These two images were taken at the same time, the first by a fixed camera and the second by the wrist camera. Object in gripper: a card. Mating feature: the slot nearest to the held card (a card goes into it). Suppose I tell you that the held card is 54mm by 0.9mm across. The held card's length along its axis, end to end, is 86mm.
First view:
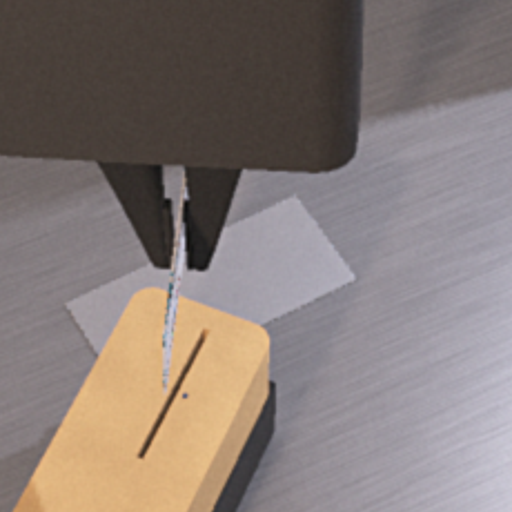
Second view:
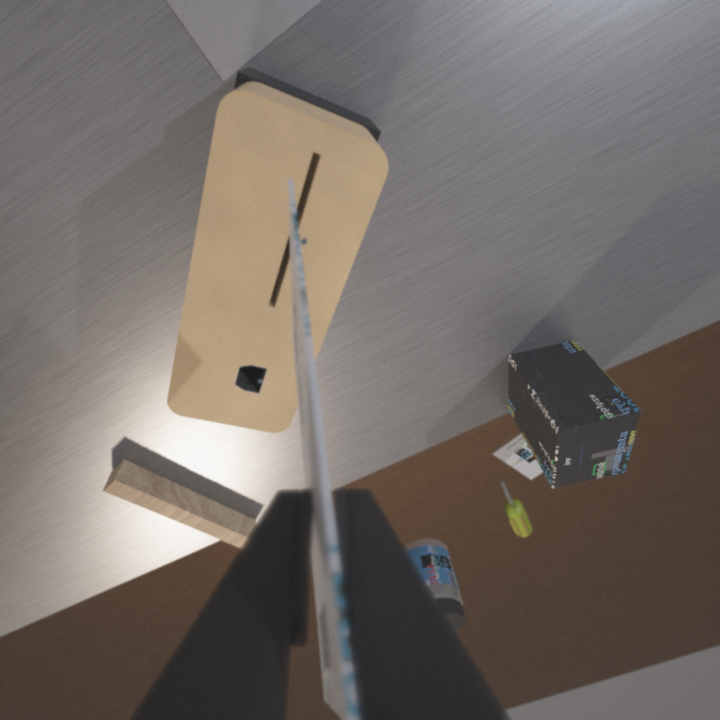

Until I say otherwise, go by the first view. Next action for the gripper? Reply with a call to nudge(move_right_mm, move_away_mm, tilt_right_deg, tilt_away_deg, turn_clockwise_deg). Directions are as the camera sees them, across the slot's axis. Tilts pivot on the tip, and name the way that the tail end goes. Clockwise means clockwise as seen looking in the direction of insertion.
nudge(-2.2, -5.1, -1, 19, 17)
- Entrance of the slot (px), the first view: [173, 391]
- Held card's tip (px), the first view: [175, 313]
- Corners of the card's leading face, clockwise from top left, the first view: [183, 238], [186, 238], [166, 390], [163, 390]
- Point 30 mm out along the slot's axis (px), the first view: [170, 346]
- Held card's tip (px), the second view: [292, 276]
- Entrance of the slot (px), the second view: [292, 237]
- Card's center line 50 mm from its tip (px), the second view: [311, 464]
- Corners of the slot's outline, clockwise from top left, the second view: [313, 152], [320, 155], [274, 307], [268, 305]
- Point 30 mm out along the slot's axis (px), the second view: [289, 275]
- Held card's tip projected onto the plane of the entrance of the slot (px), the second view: [295, 221]
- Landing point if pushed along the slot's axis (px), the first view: [179, 378]
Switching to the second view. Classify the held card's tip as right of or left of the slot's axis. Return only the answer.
Right
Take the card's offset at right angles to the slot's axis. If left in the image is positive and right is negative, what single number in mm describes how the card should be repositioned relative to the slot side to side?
+0.8 mm
